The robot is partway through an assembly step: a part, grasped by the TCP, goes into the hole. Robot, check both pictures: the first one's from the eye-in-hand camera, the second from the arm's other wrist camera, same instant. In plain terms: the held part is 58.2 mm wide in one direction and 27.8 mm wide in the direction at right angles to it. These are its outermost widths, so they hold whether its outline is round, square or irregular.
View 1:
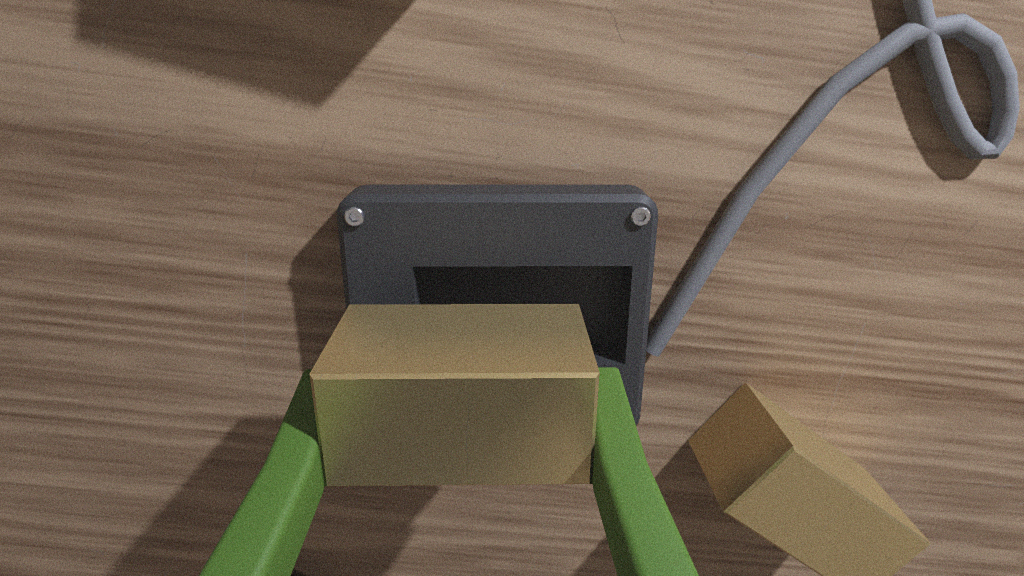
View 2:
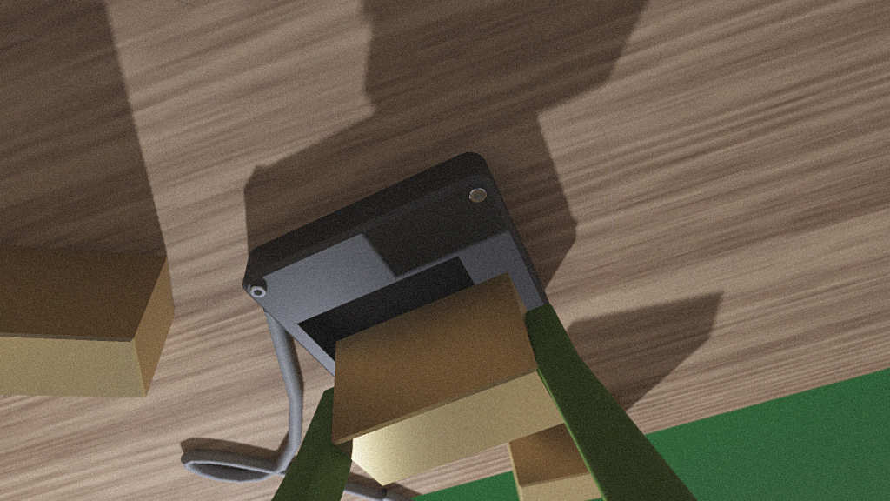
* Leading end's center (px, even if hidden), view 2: (437, 332)
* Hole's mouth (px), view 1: (522, 317)
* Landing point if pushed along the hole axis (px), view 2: (432, 296)
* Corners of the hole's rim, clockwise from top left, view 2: (296, 323), (458, 255), (491, 311), (343, 370)
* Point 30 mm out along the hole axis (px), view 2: (401, 388)
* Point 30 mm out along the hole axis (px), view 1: (526, 366)
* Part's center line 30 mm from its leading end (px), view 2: (449, 412)
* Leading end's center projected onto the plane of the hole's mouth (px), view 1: (468, 326)
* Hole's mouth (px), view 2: (396, 317)
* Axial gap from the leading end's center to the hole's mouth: 16.2 mm
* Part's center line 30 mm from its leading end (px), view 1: (458, 415)
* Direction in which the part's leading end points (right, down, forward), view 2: [-0.12, -0.63, 0.77]
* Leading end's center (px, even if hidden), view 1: (465, 351)
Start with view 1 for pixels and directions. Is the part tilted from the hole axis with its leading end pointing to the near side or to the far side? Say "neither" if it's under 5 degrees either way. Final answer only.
neither
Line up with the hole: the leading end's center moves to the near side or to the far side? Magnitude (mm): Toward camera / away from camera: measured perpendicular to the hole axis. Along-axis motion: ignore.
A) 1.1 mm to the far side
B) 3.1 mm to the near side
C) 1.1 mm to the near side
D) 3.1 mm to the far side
B
